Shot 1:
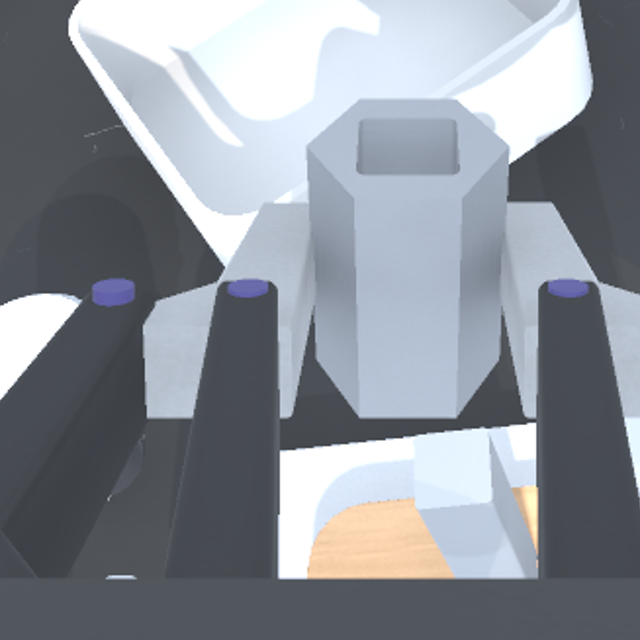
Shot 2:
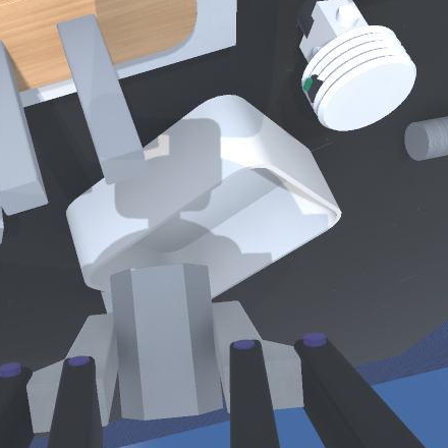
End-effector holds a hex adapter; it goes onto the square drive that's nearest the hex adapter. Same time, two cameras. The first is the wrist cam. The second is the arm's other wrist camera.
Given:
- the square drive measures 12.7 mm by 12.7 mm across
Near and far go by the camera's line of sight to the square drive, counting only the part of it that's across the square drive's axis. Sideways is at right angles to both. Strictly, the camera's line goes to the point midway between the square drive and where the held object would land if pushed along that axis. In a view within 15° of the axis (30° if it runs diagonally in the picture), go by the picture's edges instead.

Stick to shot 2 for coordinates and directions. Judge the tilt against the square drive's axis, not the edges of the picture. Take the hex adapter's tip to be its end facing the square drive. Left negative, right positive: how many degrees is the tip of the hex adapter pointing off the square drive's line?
13°
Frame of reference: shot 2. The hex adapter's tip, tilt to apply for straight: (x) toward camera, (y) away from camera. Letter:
y
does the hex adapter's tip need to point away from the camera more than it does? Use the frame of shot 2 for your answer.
yes
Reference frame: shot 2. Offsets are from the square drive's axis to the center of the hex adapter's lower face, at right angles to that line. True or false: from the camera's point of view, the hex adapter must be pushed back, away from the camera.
False
